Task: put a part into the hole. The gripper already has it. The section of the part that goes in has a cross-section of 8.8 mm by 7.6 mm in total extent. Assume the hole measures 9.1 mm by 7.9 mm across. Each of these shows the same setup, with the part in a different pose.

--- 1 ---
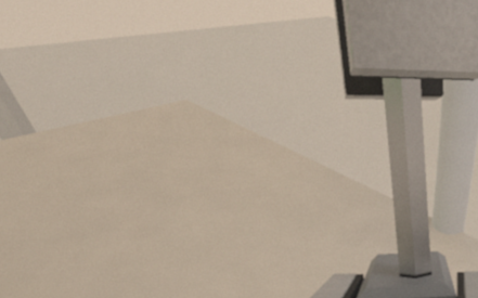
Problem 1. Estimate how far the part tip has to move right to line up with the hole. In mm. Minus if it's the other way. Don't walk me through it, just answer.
0.0
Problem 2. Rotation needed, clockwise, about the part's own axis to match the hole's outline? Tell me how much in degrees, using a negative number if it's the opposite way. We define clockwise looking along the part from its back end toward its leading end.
0
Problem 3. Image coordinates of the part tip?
(415, 271)
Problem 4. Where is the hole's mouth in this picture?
(415, 273)

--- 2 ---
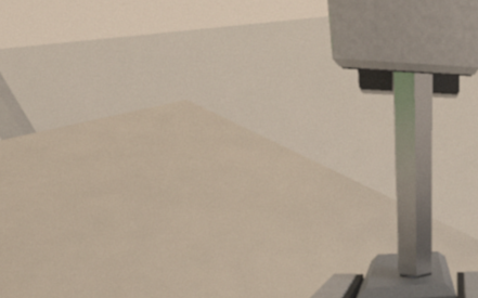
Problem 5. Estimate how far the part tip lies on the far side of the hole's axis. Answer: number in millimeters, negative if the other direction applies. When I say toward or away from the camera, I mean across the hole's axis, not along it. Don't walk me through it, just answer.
-2.1
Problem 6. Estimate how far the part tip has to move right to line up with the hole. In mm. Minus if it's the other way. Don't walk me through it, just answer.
+0.2
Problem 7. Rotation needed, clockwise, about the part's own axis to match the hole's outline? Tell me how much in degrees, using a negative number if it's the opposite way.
+6
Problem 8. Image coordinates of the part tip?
(414, 272)
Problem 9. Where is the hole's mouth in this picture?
(415, 273)

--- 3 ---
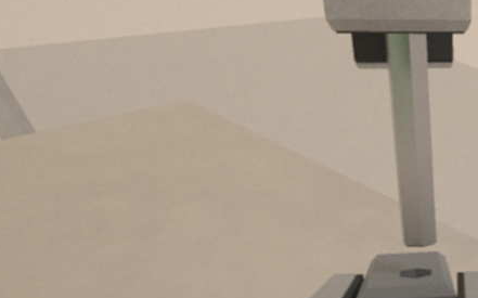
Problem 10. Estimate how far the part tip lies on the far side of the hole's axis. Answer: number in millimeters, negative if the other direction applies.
+0.9
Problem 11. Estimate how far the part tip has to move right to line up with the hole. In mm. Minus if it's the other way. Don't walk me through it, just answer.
-1.4
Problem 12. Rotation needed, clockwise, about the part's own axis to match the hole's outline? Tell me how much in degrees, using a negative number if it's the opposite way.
+9
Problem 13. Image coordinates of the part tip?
(419, 243)
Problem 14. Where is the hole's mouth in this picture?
(415, 273)

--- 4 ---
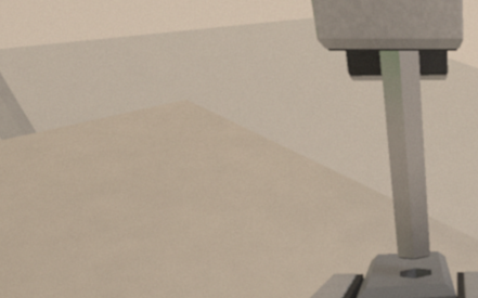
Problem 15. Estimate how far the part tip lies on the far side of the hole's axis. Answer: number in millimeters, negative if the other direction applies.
0.0
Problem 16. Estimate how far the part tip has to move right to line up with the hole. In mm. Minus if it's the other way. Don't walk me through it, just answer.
0.0
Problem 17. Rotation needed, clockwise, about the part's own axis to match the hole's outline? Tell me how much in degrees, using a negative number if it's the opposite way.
0
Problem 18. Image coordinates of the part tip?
(414, 255)
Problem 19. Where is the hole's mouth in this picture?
(415, 273)

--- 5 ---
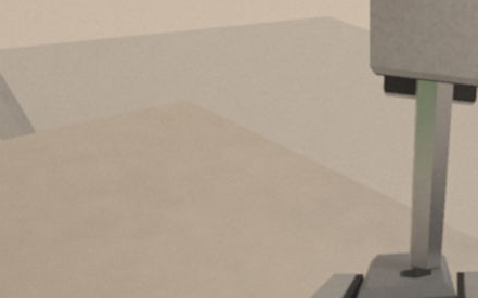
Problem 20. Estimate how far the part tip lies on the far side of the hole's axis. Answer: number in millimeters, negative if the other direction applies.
+4.0
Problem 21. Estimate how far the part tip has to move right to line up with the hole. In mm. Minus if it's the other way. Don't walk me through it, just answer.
-2.3
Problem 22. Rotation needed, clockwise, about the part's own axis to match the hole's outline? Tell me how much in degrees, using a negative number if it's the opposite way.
+5
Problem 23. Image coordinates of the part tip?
(424, 265)
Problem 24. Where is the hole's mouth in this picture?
(415, 273)

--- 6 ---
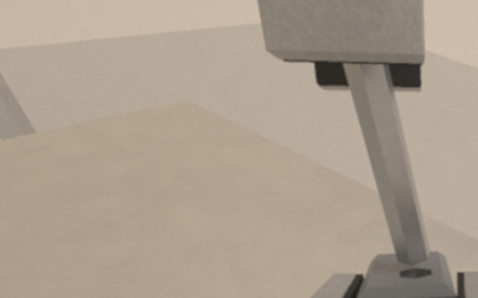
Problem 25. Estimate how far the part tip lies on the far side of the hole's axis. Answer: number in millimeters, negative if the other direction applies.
+3.7
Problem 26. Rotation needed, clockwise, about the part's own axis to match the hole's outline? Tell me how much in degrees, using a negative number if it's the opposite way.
-11
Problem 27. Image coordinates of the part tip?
(414, 257)
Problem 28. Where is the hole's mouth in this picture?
(415, 273)
